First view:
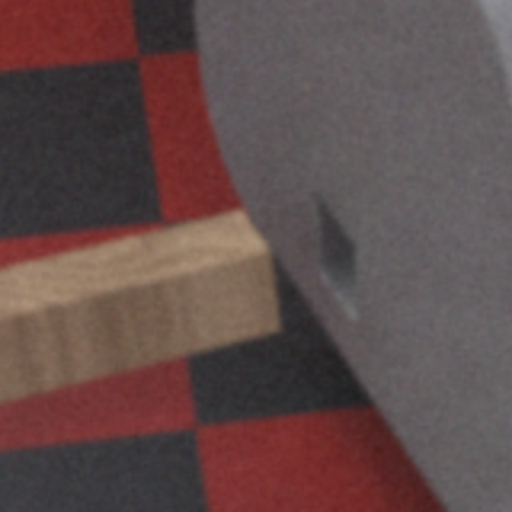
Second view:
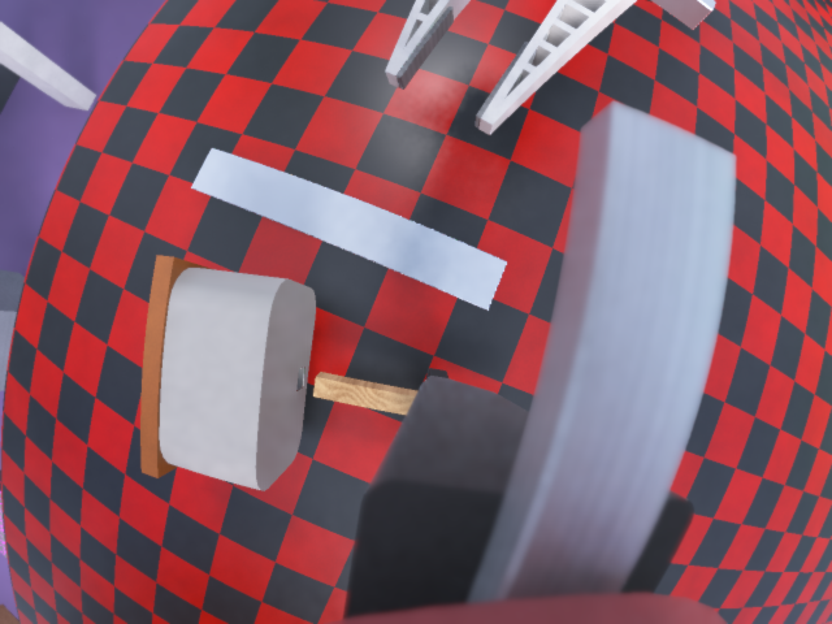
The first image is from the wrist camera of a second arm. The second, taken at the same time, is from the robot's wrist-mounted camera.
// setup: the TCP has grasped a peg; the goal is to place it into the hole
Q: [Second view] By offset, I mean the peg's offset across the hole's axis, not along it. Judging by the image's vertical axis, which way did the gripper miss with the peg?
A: Down

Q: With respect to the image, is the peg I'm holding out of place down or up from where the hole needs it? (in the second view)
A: down

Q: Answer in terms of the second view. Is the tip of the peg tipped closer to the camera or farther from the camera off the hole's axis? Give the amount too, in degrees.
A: 1.5 deg closer

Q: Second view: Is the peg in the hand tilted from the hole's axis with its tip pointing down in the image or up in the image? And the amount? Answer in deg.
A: 2.6 deg up

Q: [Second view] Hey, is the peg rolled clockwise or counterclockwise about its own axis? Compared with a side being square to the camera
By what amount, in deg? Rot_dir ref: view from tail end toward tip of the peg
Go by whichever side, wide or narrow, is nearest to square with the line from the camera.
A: Hard to tell from this view: somewhere between 5.0 deg clockwise and 25.0 deg counterclockwise. I'd look again from closer, or from another side.

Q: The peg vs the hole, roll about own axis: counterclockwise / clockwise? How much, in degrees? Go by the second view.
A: 7.8 deg counterclockwise
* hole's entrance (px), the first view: [335, 257]
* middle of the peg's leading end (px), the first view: [260, 270]
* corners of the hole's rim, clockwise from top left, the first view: [315, 191], [353, 244], [355, 322], [318, 268]
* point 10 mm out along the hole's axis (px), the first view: [223, 287]
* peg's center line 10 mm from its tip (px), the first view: [144, 299]
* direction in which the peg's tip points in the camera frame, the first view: [0.93, -0.24, 0.27]
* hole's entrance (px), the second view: [301, 378]
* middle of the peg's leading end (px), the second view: [317, 383]
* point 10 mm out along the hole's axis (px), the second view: [326, 383]
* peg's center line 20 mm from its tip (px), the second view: [369, 394]
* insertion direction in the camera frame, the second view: [-0.99, -0.14, 0.00]
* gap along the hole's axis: 6.3 mm
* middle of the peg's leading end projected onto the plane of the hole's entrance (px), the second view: [300, 381]
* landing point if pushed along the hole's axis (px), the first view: [331, 250]
